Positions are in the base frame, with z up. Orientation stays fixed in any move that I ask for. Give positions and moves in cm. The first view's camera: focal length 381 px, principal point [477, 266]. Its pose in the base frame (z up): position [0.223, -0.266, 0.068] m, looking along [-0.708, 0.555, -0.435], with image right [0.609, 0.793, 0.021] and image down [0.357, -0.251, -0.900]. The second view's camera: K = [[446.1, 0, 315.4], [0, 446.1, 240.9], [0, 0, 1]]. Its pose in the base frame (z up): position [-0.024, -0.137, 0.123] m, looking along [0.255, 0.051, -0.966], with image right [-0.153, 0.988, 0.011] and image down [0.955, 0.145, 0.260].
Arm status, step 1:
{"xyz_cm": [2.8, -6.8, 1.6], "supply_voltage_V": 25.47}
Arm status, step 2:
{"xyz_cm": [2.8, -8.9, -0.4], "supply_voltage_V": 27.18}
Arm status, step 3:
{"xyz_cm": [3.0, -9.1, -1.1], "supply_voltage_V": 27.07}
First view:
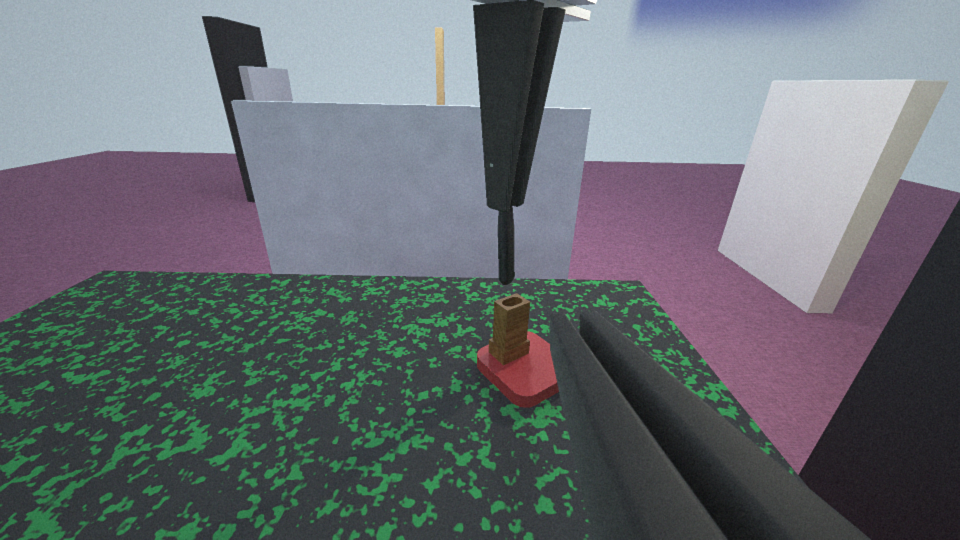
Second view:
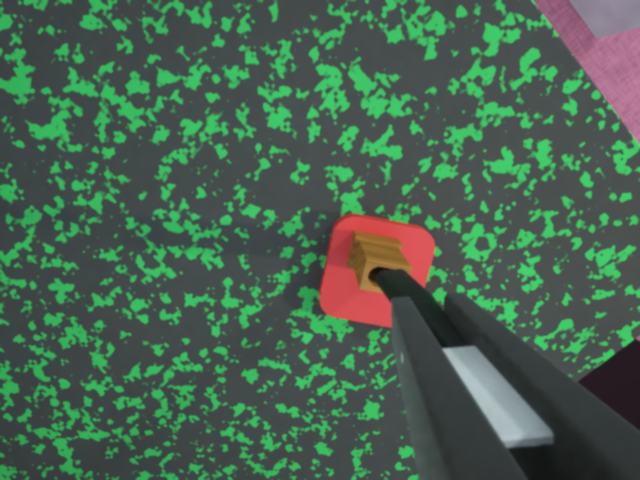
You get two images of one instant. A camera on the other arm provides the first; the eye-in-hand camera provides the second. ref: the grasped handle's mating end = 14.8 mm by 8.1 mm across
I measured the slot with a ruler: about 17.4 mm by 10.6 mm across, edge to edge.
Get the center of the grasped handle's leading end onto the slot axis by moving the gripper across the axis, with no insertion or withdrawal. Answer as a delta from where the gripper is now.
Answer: [0.6, 0.1, 0.0]
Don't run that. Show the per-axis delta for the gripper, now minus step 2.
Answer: [0.2, -0.2, -0.7]
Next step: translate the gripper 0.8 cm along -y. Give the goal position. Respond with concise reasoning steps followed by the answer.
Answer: Now at [3.0, -9.1, -1.1]
Move by [0.0, -0.8, 0.0]
x: 3.0 + 0.0 = 3.0
y: -9.1 - 0.8 = -9.9
z: -1.1 + 0.0 = -1.1
Answer: [3.0, -9.9, -1.1]
